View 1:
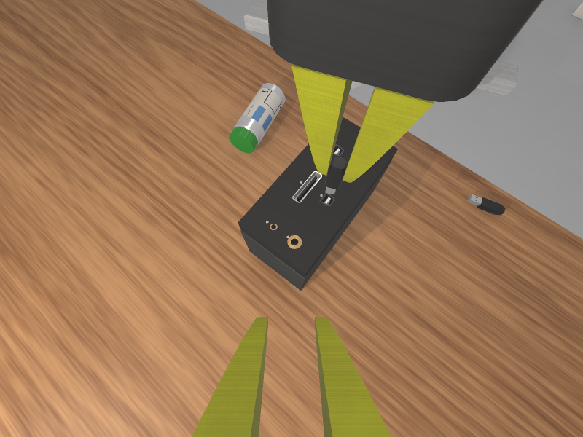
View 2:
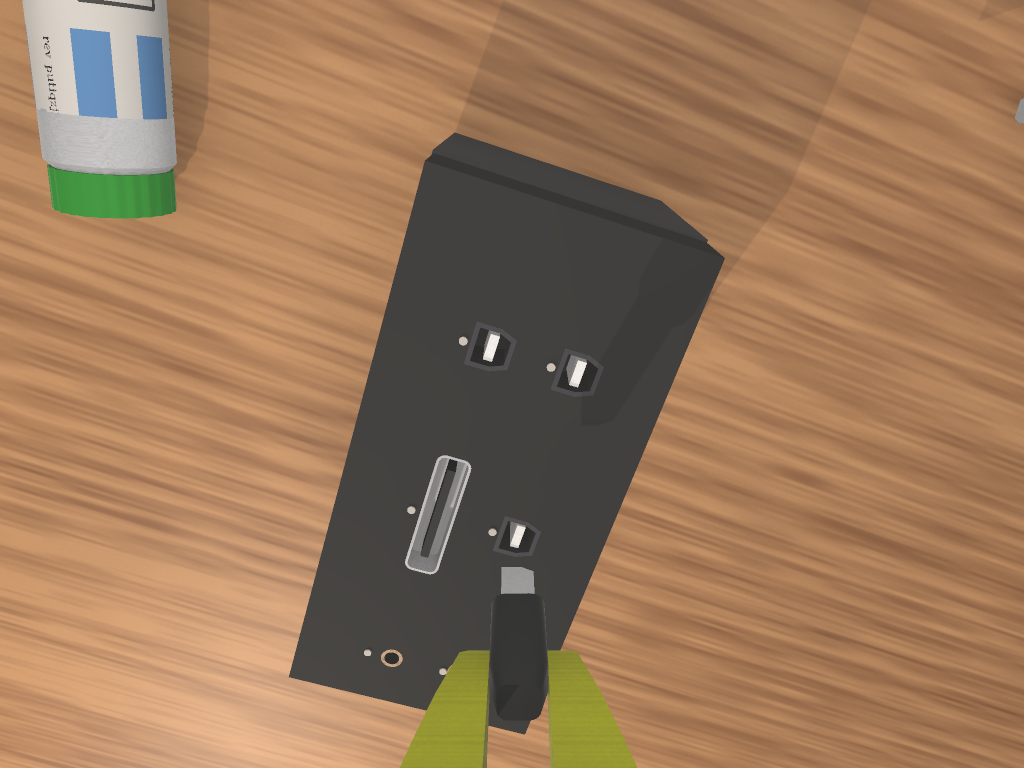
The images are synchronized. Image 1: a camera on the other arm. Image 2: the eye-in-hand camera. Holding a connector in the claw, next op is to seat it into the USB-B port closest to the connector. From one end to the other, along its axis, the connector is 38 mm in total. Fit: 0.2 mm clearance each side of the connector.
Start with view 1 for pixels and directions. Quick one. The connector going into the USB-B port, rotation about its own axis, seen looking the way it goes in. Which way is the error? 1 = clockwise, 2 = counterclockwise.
2
